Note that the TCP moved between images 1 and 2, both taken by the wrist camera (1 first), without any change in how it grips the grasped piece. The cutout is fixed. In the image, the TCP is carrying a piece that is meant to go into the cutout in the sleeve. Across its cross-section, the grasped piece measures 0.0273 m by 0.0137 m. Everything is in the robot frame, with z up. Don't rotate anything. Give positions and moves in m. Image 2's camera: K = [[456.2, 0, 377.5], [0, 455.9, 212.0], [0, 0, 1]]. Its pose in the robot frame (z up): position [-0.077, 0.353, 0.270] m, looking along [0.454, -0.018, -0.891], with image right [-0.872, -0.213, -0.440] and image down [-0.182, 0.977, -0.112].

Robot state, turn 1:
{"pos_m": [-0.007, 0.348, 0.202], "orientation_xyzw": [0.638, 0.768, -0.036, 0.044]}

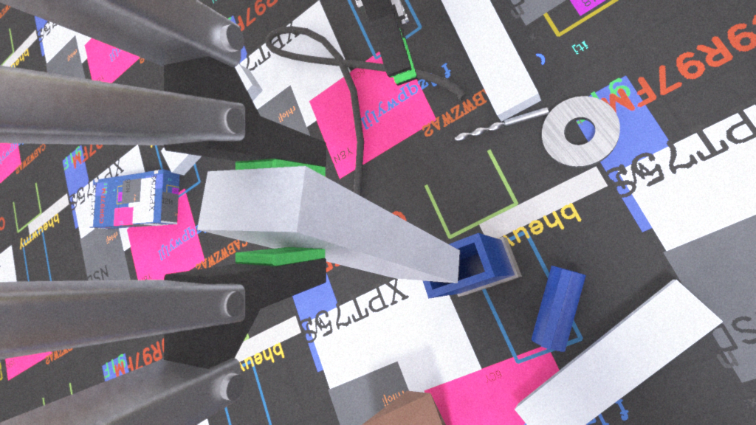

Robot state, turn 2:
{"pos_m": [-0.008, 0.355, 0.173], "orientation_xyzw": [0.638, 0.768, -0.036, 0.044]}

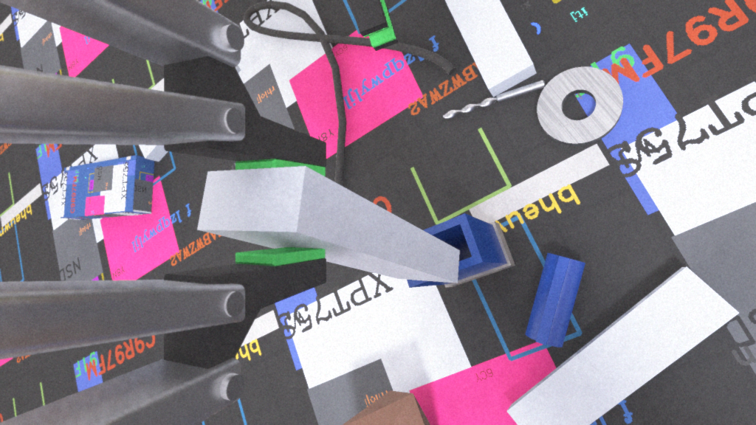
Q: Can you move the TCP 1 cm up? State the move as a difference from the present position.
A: [0.000, 0.000, 0.010]
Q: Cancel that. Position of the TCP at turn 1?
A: [-0.007, 0.348, 0.202]
